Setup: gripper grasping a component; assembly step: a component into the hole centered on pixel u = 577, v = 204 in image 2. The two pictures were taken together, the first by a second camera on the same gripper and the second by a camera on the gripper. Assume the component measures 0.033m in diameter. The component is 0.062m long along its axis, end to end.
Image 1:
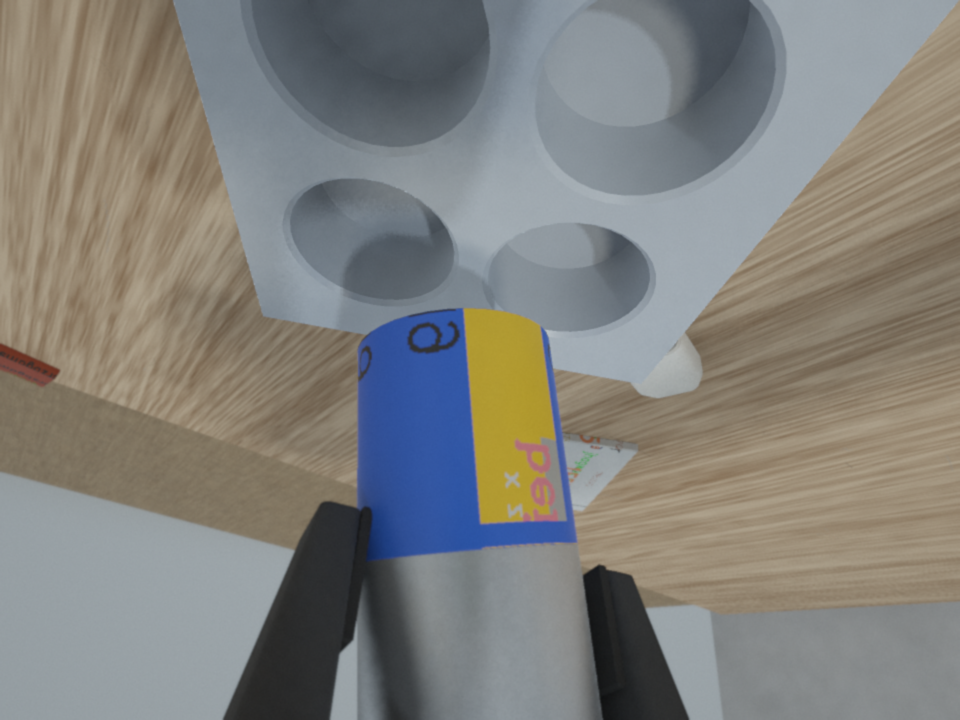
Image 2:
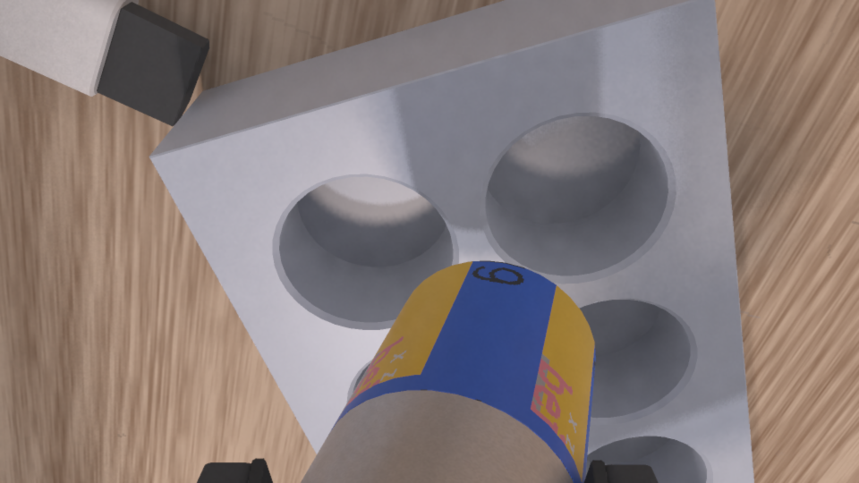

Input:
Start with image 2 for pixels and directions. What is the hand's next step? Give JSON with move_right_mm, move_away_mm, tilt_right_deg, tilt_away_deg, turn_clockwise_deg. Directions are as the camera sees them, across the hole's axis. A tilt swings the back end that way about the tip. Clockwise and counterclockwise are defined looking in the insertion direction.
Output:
{"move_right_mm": 19.8, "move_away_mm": -8.0, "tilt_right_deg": 13, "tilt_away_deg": 10, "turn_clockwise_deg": 0}
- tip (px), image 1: (454, 349)
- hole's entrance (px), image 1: (372, 250)
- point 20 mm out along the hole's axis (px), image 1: (349, 326)
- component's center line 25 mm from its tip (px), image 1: (464, 496)
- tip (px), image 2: (494, 348)
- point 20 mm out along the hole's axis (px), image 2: (598, 263)
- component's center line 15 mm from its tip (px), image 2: (475, 405)
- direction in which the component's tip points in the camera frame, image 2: [0.25, -0.41, 0.88]
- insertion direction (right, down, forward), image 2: [0.00, -0.52, 0.85]
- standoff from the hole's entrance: 26.1 mm
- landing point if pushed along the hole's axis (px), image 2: (484, 261)
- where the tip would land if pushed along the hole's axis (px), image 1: (471, 243)

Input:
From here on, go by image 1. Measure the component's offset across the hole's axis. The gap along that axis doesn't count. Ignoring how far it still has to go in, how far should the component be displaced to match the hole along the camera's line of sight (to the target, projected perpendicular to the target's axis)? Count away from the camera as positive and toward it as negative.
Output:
+9.2 mm

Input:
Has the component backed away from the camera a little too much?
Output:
No
